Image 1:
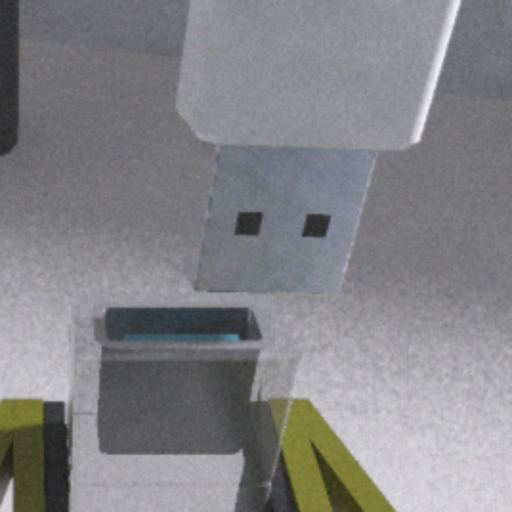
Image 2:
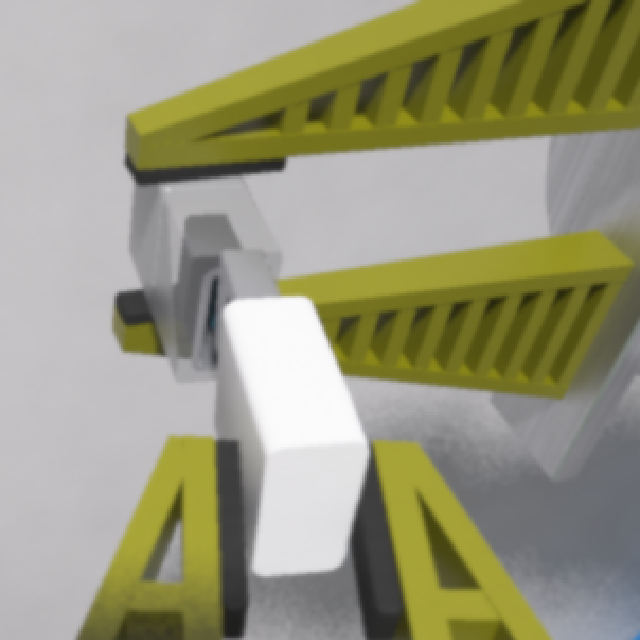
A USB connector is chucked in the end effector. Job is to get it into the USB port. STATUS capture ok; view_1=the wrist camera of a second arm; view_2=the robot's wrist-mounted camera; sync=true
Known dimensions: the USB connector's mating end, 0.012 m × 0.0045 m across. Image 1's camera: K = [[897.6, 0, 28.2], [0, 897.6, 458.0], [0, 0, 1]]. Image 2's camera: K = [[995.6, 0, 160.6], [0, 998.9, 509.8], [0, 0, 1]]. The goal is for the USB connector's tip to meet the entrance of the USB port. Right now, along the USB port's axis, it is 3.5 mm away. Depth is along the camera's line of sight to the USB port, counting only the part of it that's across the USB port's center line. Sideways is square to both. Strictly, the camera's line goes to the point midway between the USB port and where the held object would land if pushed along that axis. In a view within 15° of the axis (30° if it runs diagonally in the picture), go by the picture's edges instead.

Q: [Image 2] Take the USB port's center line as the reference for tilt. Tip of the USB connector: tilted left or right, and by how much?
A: Right by 4°

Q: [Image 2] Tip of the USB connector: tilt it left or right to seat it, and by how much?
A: Left by 4°

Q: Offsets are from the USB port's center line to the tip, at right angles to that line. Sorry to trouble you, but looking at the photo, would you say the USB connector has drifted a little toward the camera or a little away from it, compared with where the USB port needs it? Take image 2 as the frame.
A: toward

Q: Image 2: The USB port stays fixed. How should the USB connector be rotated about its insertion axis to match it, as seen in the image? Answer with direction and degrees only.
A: clockwise 4 degrees

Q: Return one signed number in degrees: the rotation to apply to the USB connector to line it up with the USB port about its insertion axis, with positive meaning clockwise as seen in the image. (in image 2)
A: 4

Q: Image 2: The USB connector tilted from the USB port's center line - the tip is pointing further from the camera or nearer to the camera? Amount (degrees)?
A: Further, 6 degrees

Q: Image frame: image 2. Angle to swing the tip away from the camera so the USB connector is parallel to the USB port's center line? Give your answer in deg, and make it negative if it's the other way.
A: -6
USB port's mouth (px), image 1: (181, 324)
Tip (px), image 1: (259, 282)
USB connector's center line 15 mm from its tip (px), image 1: (301, 88)
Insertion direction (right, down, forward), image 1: [0.00, 0.76, 0.65]
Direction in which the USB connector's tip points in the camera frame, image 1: [-0.05, 0.82, 0.57]
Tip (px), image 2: (237, 296)
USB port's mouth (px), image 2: (227, 320)
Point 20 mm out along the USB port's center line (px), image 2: (279, 442)
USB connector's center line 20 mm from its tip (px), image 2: (276, 417)
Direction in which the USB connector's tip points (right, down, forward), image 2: [-0.13, -0.72, 0.69]
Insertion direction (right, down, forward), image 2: [-0.23, -0.74, 0.63]
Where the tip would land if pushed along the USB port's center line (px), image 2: (228, 277)
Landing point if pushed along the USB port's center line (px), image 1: (252, 320)

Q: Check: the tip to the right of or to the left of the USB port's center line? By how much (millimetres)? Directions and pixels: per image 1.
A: Right, 6 mm

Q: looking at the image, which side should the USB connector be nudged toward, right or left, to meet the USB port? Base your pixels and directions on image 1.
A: left

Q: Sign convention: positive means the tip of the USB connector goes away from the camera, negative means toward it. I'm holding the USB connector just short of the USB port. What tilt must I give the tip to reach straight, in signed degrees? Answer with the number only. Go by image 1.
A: 7

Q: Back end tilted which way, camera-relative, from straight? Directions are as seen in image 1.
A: Away from the camera.
